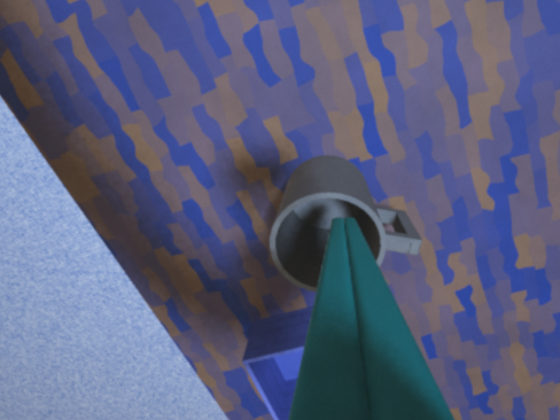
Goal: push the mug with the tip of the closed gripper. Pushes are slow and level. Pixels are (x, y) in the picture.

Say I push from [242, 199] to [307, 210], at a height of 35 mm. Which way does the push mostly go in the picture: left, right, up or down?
right

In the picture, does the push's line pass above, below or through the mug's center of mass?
Through it

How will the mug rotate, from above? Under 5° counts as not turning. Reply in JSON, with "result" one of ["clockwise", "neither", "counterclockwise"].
{"result": "neither"}
